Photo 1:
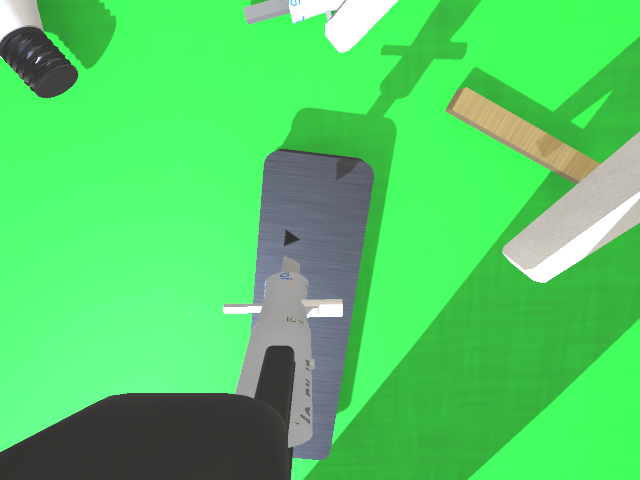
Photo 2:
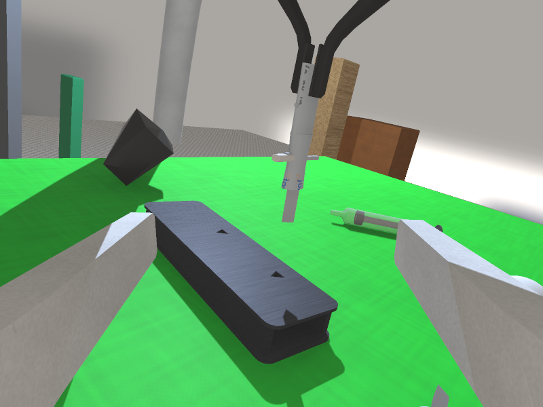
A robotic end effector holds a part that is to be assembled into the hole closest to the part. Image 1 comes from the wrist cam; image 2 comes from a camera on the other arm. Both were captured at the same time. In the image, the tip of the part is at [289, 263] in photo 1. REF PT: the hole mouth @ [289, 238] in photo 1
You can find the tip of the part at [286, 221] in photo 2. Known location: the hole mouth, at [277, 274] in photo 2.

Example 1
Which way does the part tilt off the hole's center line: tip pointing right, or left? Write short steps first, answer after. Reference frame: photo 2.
Tip at [286, 221]
50 mm back along its center line: [305, 113]
If it were straight, that would be at [309, 114]
The difference has a component of 4.8 px left
At about 2.31 px/mm, that's 4.8 / 2.31 = 2.1 mm
Its back end leans asin(2.1 / 50) = 2° that way, so its tip points right
So: right
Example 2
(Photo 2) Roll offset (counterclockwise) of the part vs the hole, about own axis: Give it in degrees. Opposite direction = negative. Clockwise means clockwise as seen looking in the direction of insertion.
+7
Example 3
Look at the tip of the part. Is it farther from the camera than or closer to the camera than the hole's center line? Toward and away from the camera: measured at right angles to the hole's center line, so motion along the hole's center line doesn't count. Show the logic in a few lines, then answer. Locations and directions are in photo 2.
Photo 2: tip at [286, 221], hole at [277, 274]
Photo 1: tip at [289, 263], hole at [289, 238]
Let g be the gap along the axis, d the offset away from photo 2's camera, and s the offset to the right in photo 2
s ≈ -1.3 mm
In photo 2 it looks 25.4 mm out along the axis: 0.89 g + 0.46 d = 25.4
In photo 1 it looks 7.8 mm out along the axis: 0.28 g + 0.78 d - 0.56 s = 7.8
Solving: g = 29.3 mm, d = -1.4 mm
So: closer
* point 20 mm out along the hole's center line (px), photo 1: [285, 254]
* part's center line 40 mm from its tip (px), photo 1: [281, 328]
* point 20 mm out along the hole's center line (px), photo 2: [285, 238]
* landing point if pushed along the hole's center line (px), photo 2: [274, 275]
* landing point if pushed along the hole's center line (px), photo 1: [295, 238]
